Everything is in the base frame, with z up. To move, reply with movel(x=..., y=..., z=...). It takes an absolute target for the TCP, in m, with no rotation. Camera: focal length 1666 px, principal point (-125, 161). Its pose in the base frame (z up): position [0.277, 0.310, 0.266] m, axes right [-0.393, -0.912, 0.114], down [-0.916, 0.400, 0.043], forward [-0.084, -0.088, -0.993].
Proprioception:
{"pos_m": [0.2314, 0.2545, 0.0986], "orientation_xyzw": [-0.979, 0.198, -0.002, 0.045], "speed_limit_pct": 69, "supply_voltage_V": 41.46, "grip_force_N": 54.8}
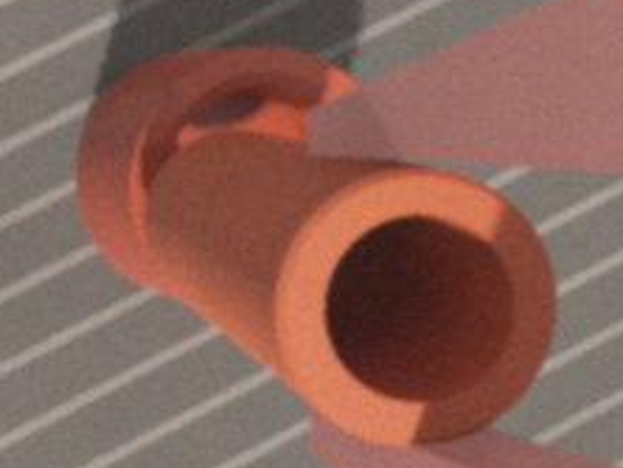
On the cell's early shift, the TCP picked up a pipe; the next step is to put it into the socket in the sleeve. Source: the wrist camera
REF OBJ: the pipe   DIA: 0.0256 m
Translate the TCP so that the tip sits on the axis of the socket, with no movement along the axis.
movel(x=0.2321, y=0.2453, z=0.0986)
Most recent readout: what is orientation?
[-0.979, 0.198, -0.002, 0.045]
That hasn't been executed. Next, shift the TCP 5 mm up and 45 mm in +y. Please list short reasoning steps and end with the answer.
Now at [0.2314, 0.2545, 0.0986]
Move by [0.0000, 0.0450, 0.0050]
x: 0.2314 + 0.0000 = 0.2314
y: 0.2545 + 0.0450 = 0.2995
z: 0.0986 + 0.0050 = 0.1036
So: movel(x=0.2314, y=0.2995, z=0.1036)
